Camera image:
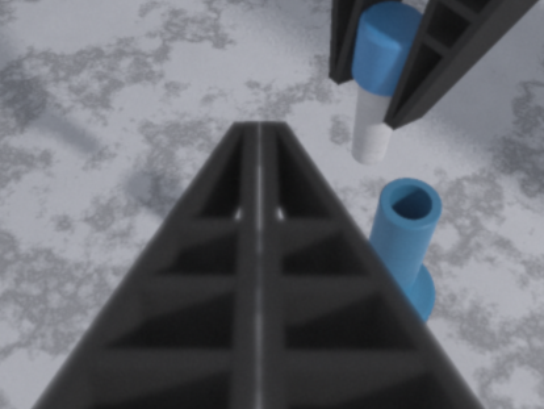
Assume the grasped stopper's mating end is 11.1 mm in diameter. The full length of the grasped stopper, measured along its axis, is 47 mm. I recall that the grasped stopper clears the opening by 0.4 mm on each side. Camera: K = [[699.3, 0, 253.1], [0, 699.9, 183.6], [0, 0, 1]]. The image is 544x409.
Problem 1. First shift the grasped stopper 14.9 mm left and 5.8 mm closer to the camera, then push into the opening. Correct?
Not yet. That move goes the wrong way. Move the grasped stopper 14.9 mm right and 5.8 mm closer to the camera. Then push it straight in.
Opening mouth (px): (411, 202)
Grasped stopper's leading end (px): (367, 152)
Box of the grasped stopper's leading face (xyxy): [351, 139, 384, 165]
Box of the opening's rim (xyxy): [389, 184, 432, 219]
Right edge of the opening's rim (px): (432, 207)
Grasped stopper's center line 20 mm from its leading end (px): (377, 103)
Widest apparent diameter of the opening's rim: 44 px
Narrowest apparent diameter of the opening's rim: 34 px
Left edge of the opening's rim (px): (389, 196)
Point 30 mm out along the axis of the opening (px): (433, 132)
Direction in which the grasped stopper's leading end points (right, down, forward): [0.00, 0.58, 0.81]
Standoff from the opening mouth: 9.5 mm
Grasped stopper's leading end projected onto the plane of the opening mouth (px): (363, 173)
